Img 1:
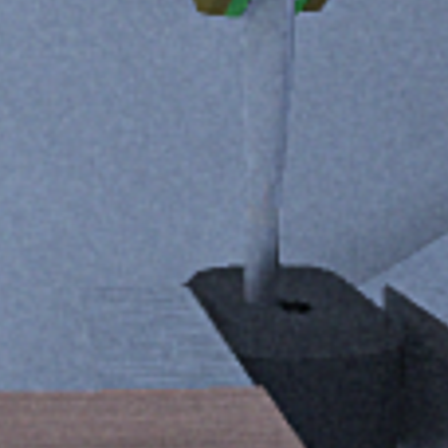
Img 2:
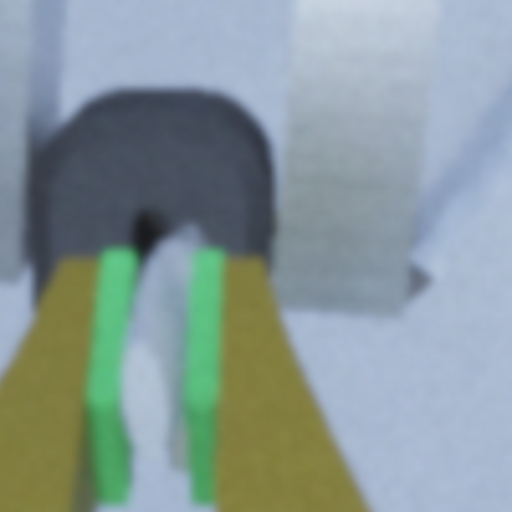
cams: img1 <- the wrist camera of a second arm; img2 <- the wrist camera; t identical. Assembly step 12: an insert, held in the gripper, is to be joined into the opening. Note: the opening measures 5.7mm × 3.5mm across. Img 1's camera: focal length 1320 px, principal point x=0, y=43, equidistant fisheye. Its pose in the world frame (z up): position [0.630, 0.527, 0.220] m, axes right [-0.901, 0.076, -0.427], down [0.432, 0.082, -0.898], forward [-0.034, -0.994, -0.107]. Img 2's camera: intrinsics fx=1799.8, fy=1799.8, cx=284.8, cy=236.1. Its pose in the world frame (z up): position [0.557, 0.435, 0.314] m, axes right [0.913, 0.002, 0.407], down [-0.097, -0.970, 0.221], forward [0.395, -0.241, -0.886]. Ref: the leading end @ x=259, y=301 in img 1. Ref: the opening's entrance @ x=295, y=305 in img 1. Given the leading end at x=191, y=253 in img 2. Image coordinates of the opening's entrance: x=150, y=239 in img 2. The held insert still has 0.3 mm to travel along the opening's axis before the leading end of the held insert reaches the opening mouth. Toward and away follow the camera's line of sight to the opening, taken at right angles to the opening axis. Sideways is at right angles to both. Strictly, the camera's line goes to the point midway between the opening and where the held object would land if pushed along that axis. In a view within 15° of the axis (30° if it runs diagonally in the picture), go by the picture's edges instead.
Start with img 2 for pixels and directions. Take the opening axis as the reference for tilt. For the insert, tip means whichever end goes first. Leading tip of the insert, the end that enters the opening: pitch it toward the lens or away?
Toward the lens
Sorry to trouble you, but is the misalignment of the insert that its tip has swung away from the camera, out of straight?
Yes
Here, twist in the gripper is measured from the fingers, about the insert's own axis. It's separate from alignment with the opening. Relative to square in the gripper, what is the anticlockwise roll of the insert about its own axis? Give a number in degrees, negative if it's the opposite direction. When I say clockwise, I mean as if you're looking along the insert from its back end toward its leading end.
7
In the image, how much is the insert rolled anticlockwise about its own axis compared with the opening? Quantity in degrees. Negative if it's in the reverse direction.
7
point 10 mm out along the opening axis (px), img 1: x=299, y=214
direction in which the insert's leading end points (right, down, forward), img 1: [0.02, 0.99, 0.17]
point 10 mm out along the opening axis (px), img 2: x=138, y=269
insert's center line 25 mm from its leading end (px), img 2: x=174, y=309
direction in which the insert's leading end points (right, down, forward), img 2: [0.00, -0.16, 0.99]
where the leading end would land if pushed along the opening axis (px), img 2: x=191, y=252
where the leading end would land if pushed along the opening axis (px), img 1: x=259, y=304
